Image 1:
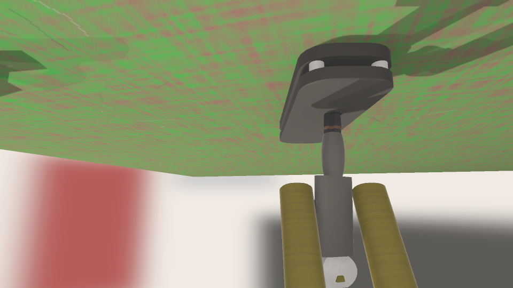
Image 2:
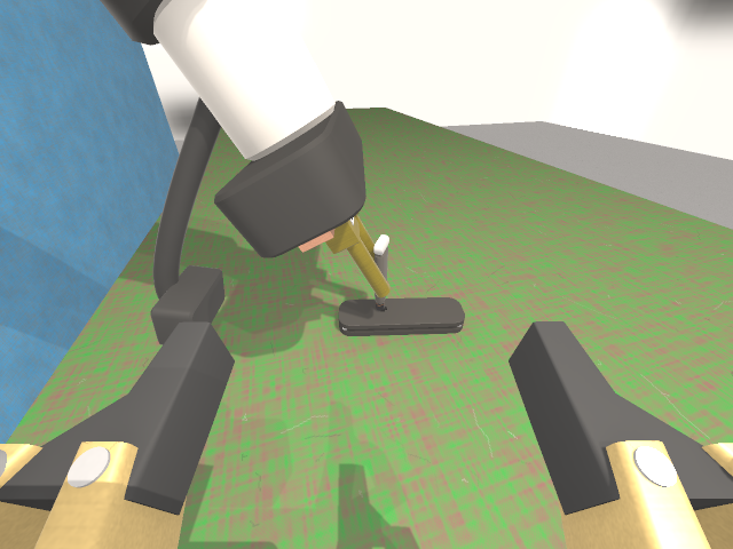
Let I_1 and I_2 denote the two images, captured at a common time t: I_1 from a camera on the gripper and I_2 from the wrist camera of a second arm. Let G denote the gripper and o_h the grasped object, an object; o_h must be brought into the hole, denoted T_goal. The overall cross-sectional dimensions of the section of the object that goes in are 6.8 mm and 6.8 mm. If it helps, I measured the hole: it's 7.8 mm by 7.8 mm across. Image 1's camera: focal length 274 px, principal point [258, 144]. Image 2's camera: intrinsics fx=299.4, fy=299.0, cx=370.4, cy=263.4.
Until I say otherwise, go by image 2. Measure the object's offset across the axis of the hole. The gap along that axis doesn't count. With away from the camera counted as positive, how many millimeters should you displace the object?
1.2 mm

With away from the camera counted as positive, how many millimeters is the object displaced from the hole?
-1.2 mm

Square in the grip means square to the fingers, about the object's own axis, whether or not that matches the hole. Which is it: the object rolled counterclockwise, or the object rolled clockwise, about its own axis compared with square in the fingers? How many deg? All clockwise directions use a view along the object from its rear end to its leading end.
Hard to tell from this view: somewhere between 28 degrees clockwise and 5 degrees counterclockwise. I'd look again from closer, or from another side.

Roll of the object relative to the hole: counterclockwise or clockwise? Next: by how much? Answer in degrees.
Can't tell exactly from this view: somewhere between 41 degrees clockwise and 7 degrees clockwise. A closer look or another angle would help.

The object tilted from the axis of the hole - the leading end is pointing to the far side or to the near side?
Far side

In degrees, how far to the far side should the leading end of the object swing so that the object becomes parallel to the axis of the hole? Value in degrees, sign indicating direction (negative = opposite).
-2

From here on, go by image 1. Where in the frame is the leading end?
[332, 115]

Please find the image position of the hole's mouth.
[333, 114]

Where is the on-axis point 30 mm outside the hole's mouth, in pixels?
[336, 182]

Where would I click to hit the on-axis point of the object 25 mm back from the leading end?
[333, 173]

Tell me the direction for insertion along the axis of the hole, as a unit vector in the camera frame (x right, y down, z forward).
[0.00, -0.98, 0.19]

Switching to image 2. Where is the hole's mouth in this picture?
[382, 308]

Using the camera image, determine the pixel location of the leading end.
[379, 308]

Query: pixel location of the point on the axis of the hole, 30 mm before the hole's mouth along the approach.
[383, 280]

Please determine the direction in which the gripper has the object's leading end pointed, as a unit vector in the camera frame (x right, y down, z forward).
[0.00, 0.81, 0.58]

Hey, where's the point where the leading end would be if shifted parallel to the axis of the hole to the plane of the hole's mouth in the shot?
[379, 309]

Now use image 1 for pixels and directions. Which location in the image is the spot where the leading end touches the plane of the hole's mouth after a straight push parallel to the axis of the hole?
[332, 112]

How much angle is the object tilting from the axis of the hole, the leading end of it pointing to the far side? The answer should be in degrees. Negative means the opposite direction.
1
